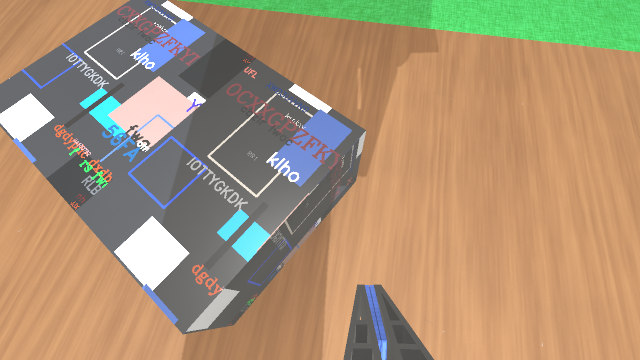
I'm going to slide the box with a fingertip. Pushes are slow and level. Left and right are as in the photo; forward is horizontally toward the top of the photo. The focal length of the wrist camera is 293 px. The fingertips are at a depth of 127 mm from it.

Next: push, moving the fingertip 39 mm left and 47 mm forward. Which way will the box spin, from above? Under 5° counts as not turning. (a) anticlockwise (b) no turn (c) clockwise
b

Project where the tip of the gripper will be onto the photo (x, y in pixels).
(283, 194)

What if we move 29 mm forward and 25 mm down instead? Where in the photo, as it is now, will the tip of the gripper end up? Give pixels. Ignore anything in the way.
(359, 240)

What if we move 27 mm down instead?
(362, 297)
